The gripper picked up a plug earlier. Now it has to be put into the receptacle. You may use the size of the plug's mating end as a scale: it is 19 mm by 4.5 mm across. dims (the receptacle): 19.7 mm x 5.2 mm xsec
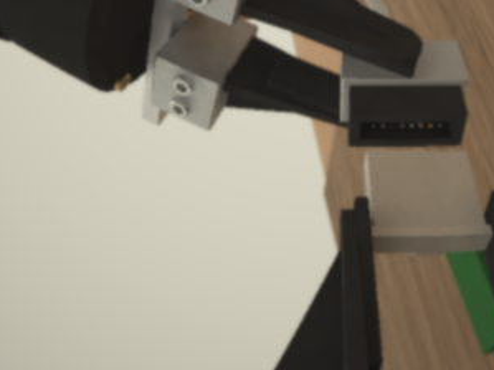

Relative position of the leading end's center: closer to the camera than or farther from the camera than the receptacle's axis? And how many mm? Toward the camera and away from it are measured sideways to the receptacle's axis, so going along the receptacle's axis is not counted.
Closer, 3.4 mm
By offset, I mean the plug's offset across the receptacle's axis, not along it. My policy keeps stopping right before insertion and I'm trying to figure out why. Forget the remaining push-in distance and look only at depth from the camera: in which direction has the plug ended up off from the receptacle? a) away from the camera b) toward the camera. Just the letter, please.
b
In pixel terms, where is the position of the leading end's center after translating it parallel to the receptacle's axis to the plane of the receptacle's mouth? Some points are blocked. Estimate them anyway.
[409, 119]
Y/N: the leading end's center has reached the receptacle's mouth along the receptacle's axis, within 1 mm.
No
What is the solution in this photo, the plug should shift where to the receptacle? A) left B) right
A
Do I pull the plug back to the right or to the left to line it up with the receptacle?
left
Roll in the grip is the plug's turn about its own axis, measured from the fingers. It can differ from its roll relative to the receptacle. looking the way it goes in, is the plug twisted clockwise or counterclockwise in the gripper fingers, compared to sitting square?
clockwise
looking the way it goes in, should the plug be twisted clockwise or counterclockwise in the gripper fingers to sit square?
counterclockwise
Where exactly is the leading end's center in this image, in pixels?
[414, 157]
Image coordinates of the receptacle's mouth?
[407, 131]
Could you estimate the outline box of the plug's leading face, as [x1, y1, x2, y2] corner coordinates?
[363, 148, 465, 165]
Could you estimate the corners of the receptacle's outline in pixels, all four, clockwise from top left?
[360, 122], [456, 121], [452, 138], [359, 139]
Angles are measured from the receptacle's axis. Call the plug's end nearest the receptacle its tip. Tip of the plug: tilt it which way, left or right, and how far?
1.6° to the right
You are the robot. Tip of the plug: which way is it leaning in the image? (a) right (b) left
b
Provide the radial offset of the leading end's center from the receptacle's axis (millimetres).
3.4 mm
